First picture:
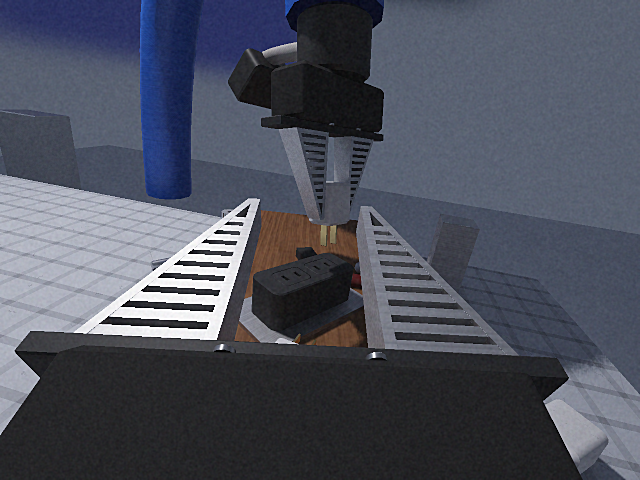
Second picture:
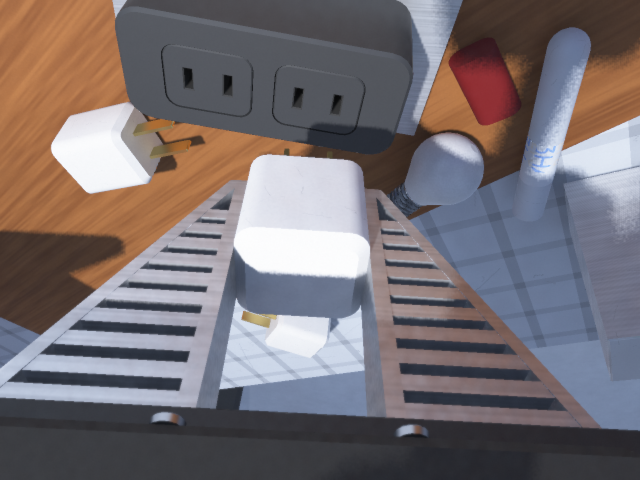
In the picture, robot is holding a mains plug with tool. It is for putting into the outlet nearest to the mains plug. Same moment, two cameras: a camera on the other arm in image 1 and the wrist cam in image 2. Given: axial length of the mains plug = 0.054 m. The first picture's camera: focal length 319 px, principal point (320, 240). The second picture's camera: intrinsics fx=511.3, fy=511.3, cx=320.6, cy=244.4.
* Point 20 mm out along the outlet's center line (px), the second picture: (310, 142)
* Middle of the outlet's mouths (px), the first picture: (322, 265)
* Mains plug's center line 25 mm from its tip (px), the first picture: (329, 216)
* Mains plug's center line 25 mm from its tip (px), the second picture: (304, 207)
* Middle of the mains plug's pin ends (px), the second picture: (307, 158)
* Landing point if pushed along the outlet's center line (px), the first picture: (325, 267)
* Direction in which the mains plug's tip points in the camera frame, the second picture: [0.01, -0.64, 0.77]
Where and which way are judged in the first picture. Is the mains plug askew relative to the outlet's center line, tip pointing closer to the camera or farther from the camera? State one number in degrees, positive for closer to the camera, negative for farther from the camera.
+10
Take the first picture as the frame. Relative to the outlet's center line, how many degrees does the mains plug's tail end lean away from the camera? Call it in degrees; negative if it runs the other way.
+10
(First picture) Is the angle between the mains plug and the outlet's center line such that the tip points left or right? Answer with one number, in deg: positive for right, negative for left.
+7
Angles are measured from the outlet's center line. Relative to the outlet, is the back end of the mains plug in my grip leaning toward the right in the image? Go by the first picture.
No
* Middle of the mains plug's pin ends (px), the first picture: (328, 244)
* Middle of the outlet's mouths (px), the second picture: (317, 102)
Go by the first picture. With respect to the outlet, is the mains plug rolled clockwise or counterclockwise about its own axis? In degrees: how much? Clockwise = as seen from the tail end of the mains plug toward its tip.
4° counterclockwise
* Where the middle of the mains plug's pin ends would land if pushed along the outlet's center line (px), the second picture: (315, 112)
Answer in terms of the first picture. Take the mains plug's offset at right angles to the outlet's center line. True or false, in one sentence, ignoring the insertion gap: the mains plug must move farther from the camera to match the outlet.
True, it must move farther from the camera.
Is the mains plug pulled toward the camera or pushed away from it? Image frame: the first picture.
pulled
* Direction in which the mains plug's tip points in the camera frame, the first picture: [-0.02, 0.98, 0.21]
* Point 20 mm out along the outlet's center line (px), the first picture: (325, 245)
